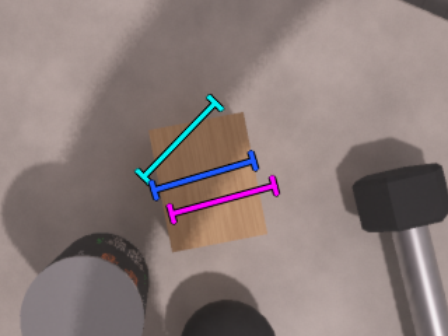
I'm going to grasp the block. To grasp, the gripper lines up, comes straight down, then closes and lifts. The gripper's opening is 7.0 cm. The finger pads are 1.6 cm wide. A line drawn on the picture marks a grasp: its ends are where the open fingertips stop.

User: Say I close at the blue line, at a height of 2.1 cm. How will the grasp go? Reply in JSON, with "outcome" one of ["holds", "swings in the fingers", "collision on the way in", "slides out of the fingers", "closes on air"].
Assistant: {"outcome": "holds"}
